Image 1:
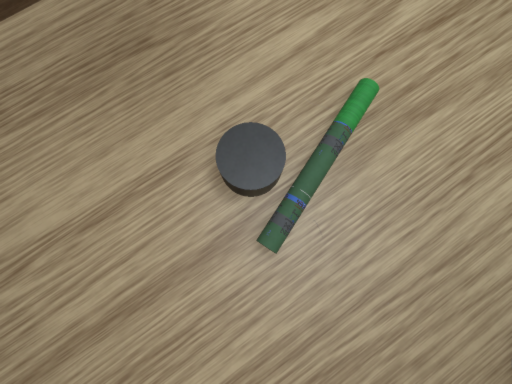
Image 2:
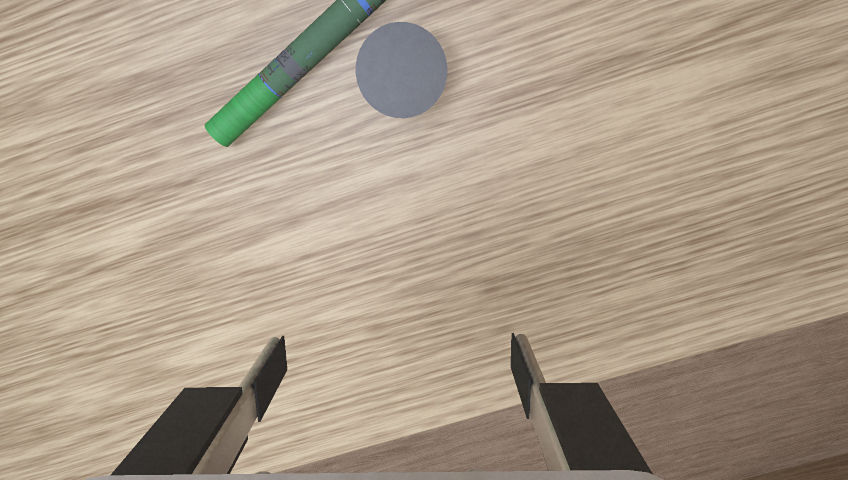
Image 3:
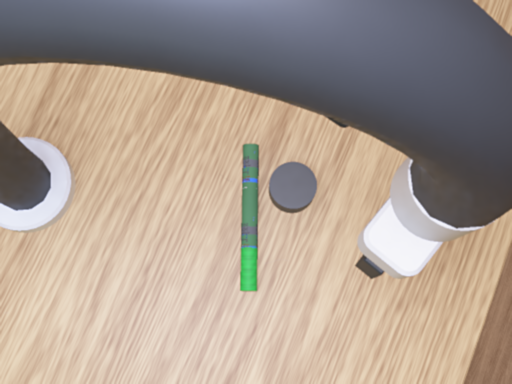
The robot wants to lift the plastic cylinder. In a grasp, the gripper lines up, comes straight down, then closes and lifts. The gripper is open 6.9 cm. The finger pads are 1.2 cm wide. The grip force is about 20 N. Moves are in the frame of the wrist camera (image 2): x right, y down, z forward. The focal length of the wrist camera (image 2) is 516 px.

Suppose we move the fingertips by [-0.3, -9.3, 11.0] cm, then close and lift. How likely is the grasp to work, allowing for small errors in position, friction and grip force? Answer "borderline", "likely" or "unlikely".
unlikely
